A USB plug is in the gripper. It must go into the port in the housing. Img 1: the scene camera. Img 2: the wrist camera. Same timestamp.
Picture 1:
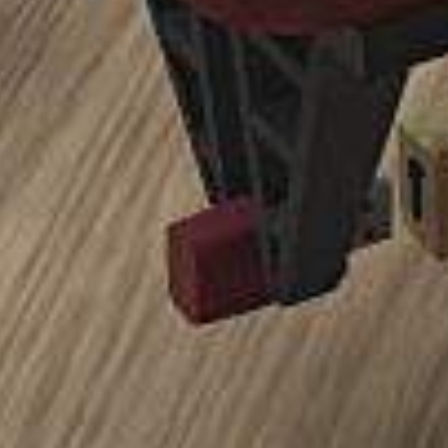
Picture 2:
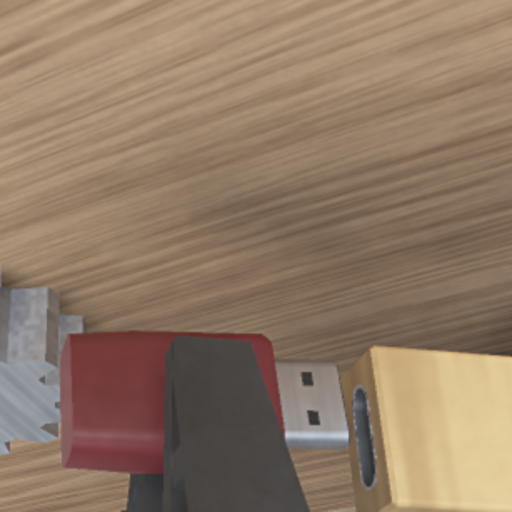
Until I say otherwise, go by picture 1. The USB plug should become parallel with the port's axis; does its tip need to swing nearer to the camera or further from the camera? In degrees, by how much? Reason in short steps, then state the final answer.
If it were straight, the USB plug would be seen about 68° from end-on
It's seen about 65° from end-on
Its back end leans 68 - 65 = 3° nearer to the camera, so its tip points further from the camera
Answer: Nearer, 3°
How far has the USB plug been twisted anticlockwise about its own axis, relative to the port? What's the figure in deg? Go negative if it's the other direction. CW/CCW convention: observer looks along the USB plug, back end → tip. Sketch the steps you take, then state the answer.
Across its tip, its midline runs from (387, 174) to (388, 236)
Matched to the port, that would run from (387, 175) to (387, 236)
So it's rolled about 2° anticlockwise
Answer: 2
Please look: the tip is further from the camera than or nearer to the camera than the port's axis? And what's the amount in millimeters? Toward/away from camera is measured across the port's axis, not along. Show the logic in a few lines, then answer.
Picture 1: tip at (387, 205), port at (417, 190)
Picture 2: tip at (340, 404), port at (364, 436)
Let g be the gap along the axis, d the offset away from picture 1's camera, and s the offset downward in picture 1
s ≈ 0.5 mm
In picture 1 it looks 3.6 mm out along the axis: 0.92 g + 0.38 d = 3.6
In picture 2 it looks -2.7 mm across the axis (down is positive): -0.86 d - 0.51 s = -2.7
Solving: g = 2.7 mm, d = 2.8 mm
Answer: Further, 2.8 mm
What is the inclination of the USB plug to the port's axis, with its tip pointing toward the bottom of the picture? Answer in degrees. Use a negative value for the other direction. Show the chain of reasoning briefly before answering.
Tip at (387, 205)
20 mm back along its center line: (228, 260)
If it were straight, that would be at (226, 264)
The difference has a component of 3.7 px toward the top of the picture
At about 9.34 px/mm, that's 3.7 / 9.34 = 0.4 mm
Its back end leans asin(0.4 / 20) = 1° that way, so its tip points toward the bottom of the picture
Answer: 1
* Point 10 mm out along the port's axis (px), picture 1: (337, 219)
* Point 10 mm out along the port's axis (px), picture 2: (261, 429)
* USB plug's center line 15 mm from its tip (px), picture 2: (182, 401)
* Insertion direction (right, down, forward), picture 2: [0.98, 0.12, 0.16]
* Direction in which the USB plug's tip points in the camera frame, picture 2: [0.98, 0.07, 0.17]
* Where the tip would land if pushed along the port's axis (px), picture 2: (368, 406)
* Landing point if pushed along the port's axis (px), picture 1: (409, 198)
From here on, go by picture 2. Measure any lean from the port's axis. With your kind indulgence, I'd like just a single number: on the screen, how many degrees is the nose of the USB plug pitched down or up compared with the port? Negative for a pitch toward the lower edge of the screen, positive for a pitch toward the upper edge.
+3°
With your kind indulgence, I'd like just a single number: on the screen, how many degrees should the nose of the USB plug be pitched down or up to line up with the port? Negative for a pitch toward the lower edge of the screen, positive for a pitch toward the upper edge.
-3°
